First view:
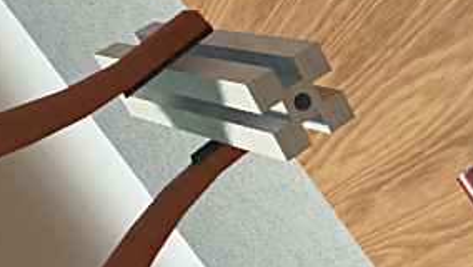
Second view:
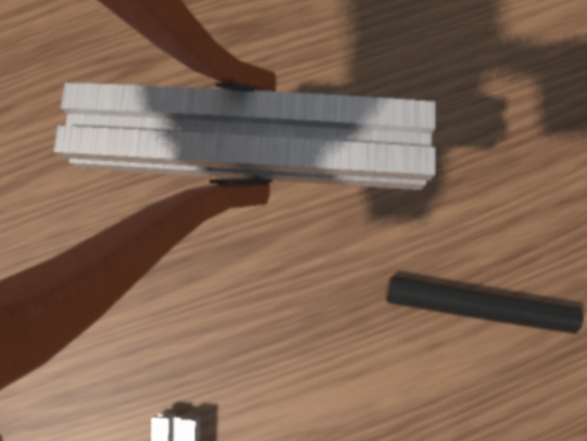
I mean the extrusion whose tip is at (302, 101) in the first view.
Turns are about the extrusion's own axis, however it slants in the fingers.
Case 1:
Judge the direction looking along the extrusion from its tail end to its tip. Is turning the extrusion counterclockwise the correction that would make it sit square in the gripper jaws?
no
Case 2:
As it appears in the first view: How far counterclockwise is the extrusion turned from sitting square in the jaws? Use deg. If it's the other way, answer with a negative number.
-14
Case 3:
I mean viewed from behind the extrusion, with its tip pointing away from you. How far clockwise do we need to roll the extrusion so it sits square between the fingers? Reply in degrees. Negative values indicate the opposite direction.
14
